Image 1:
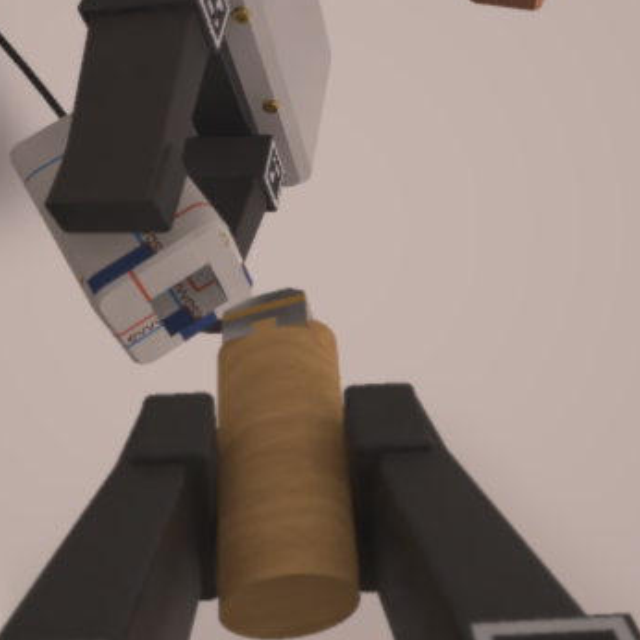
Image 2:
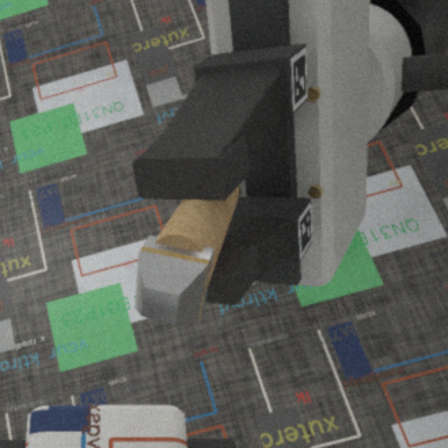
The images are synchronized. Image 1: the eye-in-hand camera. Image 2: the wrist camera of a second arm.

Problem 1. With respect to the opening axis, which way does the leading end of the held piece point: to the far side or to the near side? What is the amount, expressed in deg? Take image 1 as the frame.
far side, 24°
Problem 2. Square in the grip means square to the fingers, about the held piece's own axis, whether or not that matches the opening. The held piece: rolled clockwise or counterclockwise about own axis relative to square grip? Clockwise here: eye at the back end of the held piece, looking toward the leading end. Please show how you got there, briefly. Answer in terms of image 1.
Across its leading end, its midline runs from (255, 313) to (294, 303)
Square in the fingers, that would run from (254, 309) to (294, 307)
So it's rolled about 15° counterclockwise
=> counterclockwise
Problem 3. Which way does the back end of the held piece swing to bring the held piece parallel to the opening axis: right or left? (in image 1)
right
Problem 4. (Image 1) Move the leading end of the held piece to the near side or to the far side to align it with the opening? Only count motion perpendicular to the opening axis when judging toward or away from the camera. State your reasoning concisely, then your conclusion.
Image 1: leading end at (274, 308), opening at (189, 301)
Image 2: leading end at (159, 306), opening at (95, 428)
Let g be the gap along the axis, d the offset away from image 1's camera, and s the offset to the right in image 1
s ≈ 13.8 mm
In image 1 it looks 10.7 mm out along the axis: 0.8 g + 0.61 d - 0.03 s = 10.7
In image 2 it looks 14.3 mm across the axis (right is positive): -1.0 d + 0.07 s = 14.3
Solving: g = 24.1 mm, d = -13.3 mm
=> far side
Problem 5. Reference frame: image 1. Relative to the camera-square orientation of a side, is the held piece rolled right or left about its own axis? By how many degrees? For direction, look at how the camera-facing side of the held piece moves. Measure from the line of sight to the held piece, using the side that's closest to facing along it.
left, 15°
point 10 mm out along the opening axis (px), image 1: (209, 330)
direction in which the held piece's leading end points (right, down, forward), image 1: [-0.03, -0.52, 0.85]
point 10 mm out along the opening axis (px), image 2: (96, 386)
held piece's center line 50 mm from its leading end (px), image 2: (205, 213)
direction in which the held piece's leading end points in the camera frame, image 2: [-0.33, 0.54, -0.77]
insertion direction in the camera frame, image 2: [0.01, 0.86, -0.50]
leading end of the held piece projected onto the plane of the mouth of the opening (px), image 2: (165, 407)
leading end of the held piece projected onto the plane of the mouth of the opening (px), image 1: (218, 234)
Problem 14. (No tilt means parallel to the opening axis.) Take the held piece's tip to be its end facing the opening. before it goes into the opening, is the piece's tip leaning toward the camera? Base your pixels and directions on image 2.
yes
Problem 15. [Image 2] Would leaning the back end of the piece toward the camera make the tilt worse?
No
